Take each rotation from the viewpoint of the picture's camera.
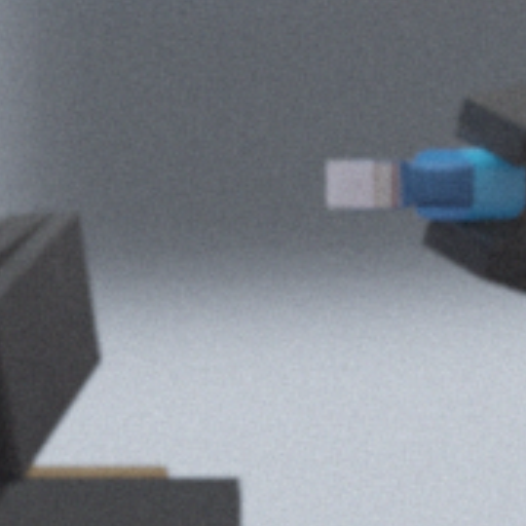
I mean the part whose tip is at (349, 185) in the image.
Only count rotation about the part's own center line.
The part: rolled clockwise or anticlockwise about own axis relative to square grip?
anticlockwise
